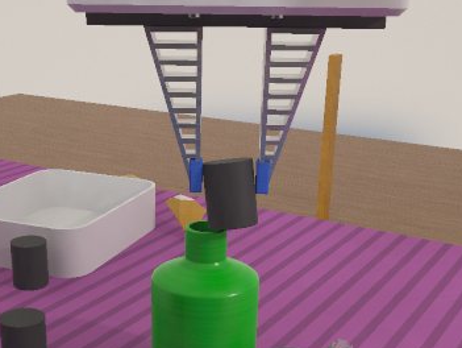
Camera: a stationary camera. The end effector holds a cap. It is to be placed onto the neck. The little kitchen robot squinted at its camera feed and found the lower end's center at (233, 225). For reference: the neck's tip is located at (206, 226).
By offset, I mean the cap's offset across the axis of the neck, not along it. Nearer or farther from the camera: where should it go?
farther

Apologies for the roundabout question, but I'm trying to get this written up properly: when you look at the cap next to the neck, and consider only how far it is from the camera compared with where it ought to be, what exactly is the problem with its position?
It's too close to the camera

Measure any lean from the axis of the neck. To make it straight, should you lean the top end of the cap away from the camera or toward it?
toward

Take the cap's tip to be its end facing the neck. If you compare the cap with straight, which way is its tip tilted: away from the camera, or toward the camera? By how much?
Toward the camera, 9 degrees

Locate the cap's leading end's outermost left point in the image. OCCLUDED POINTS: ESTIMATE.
(208, 227)

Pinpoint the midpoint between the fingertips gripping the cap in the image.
(228, 191)

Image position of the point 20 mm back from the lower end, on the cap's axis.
(229, 183)

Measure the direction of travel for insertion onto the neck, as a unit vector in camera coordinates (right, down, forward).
[-0.01, 0.93, 0.37]

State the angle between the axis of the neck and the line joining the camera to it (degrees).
71

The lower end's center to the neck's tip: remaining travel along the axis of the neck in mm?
3 mm

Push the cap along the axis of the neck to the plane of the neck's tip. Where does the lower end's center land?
(233, 230)

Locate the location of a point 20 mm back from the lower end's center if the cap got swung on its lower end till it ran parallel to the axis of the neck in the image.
(234, 184)
